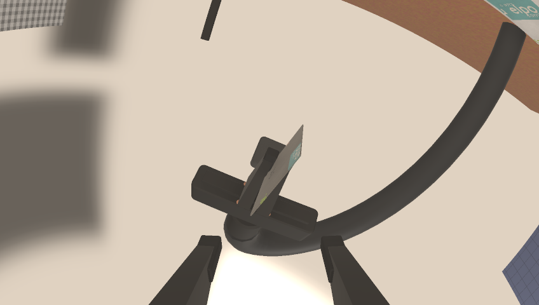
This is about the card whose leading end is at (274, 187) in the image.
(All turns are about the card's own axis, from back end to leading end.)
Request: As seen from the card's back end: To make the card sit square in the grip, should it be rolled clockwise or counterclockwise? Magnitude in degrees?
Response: clockwise, 13°

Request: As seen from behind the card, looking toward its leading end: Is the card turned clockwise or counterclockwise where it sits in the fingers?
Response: counterclockwise

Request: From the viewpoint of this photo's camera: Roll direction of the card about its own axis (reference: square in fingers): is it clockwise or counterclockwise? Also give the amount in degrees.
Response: clockwise, 13°

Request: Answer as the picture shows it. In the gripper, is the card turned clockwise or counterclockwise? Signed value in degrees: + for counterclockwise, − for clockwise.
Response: -13
